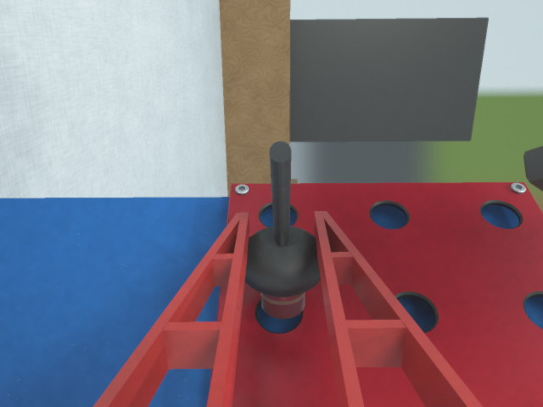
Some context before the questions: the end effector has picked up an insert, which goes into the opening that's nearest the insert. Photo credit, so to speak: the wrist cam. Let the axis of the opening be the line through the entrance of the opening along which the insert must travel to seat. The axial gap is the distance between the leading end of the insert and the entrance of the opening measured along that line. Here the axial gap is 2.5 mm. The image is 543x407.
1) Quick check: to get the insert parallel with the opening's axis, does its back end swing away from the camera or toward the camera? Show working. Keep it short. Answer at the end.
If it were straight, the insert would be seen about 33° from end-on
It's seen about 52° from end-on
Its back end leans 52 - 33 = 19° away from the camera, so its tip points toward the camera
=> toward

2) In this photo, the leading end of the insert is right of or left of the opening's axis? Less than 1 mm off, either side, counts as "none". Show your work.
Tip at [283, 305], opening at [279, 311]
Gap along the axis ≈ 2.5 mm
Pushed straight in, it lands at [283, 309]
Its miss has a component of 4.1 px right
Scale that way ≈ 2.83 px/mm
Offset = 4.1 / 2.83 = 1.4 mm
=> right

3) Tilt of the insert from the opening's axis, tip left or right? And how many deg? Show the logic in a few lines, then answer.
Tip at [283, 305]
50 mm back along its center line: [280, 172]
If it were straight, that would be at [284, 204]
The difference has a component of 3.6 px left
At about 3.46 px/mm, that's 3.6 / 3.46 = 1.0 mm
Its back end leans asin(1.0 / 50) = 1° that way, so its tip points right
=> 1° right

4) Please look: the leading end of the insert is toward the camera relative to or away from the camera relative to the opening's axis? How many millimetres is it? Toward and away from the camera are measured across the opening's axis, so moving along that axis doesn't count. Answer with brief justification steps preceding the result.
Tip at [283, 305], opening at [279, 311]
Gap along the axis ≈ 2.5 mm
Pushed straight in, it lands at [283, 309]
Its miss has a component of 2.7 px away from the camera
Scale that way ≈ 2.47 px/mm
Offset = 2.7 / 2.47 = 1.1 mm
=> 1.1 mm away
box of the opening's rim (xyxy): [257, 293, 300, 331]
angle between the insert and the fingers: 90°
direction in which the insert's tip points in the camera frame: [0.03, 0.91, 0.42]
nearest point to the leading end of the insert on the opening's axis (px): [279, 308]
